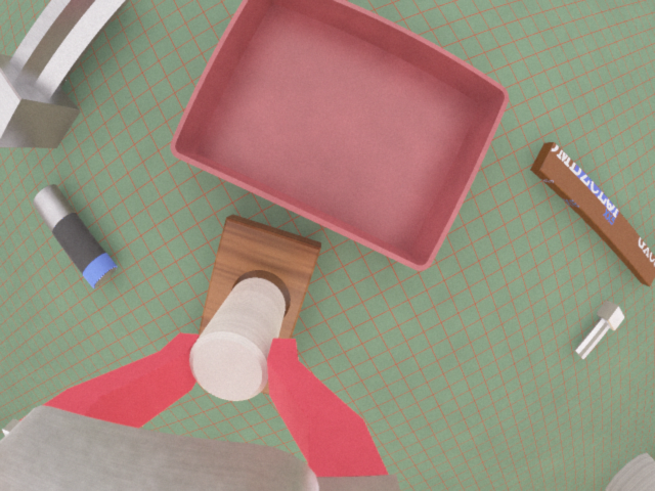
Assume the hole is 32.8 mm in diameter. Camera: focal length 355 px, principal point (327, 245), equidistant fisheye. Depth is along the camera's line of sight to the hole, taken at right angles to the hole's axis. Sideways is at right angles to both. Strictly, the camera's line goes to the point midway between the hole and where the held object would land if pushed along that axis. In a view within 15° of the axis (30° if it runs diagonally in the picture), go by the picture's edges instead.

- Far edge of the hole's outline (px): (248, 323)
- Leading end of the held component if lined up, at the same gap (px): (256, 306)
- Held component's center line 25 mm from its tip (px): (248, 323)
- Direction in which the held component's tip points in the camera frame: [-0.02, -0.21, 0.98]
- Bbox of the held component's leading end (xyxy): [234, 280, 281, 325]
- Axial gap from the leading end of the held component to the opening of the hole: 10 mm
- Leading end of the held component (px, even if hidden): (257, 303)
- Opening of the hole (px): (260, 299)
